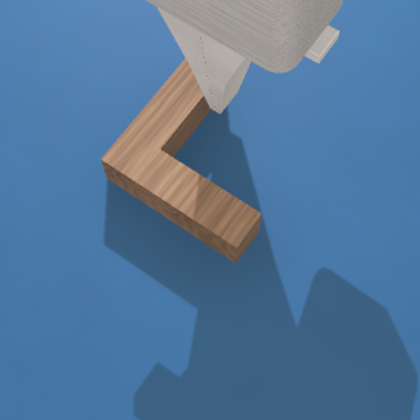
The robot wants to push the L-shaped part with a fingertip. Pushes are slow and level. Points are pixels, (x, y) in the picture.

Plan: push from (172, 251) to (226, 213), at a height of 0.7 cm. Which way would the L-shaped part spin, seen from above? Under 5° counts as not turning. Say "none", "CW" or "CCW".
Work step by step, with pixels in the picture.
In the picture, it goes mostly right.
The center of mass is at (179, 158). Projected to the push's height, it's at (180, 162).
The push's line passes below the center of mass.
Pushing right, below the center of mass, turns it counterclockwise.
Answer: CCW
